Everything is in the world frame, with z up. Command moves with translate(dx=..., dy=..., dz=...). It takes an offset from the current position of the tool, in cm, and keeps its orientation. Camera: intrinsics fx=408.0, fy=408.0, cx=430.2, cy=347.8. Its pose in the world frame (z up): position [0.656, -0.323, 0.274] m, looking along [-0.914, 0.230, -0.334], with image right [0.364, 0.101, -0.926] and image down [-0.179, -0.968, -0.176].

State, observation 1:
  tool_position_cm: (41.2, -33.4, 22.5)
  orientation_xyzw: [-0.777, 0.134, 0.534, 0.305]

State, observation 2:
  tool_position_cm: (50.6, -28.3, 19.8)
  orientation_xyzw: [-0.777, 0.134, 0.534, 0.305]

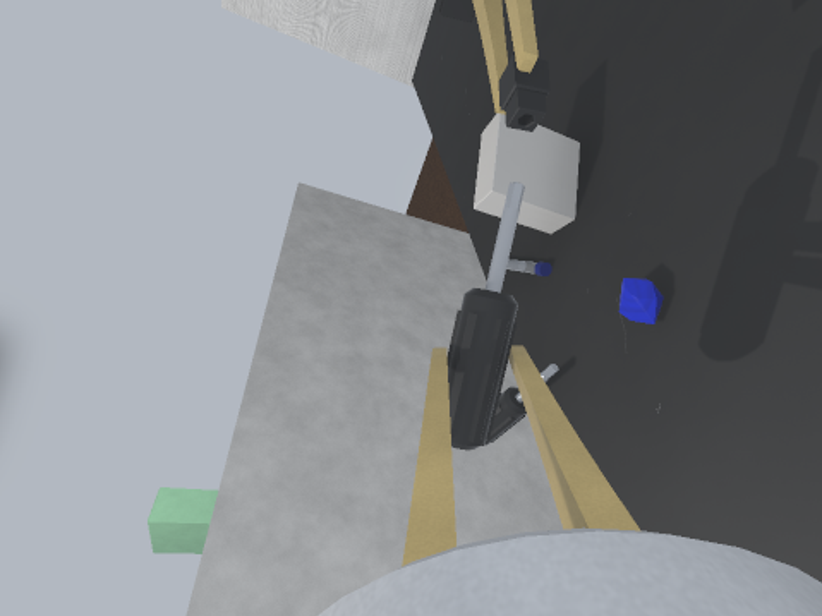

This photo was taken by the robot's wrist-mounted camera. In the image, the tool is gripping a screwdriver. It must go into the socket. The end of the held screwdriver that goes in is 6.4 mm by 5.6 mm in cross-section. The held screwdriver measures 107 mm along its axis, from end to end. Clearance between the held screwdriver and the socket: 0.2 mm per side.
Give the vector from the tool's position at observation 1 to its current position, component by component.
(9.4, 5.1, -2.7)
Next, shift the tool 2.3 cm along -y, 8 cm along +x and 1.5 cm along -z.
translate(dx=8.0, dy=-2.3, dz=-1.5)
